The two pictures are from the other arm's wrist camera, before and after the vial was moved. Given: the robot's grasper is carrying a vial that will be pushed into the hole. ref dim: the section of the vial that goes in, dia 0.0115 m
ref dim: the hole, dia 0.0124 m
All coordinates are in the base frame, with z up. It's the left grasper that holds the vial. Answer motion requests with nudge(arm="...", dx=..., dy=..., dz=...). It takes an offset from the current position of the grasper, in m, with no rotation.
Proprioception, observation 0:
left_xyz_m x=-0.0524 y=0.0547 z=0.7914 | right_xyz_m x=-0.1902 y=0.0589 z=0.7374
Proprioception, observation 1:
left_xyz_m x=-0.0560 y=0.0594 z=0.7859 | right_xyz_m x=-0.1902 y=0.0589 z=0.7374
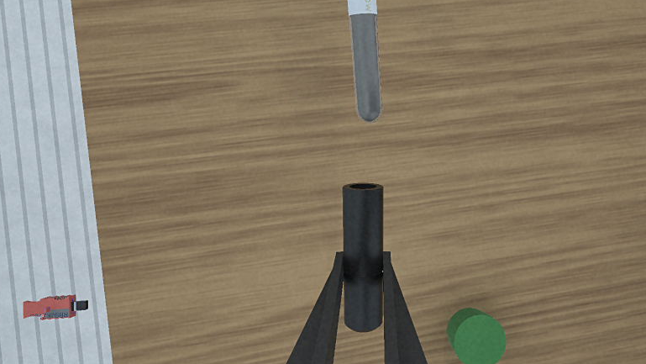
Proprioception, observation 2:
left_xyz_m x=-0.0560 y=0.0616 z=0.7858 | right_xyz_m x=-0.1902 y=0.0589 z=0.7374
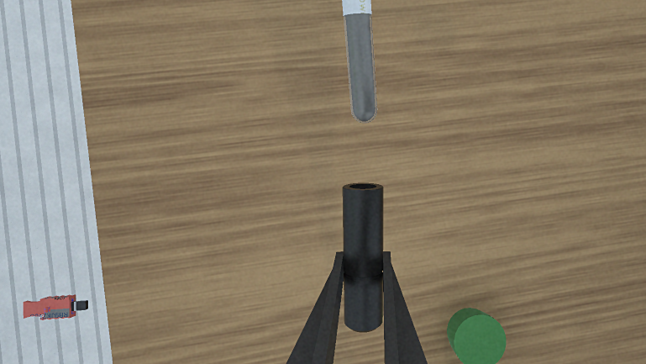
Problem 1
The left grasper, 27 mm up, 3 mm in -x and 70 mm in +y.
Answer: nudge(arm="left", dx=-0.0030, dy=0.0700, dz=0.0270)
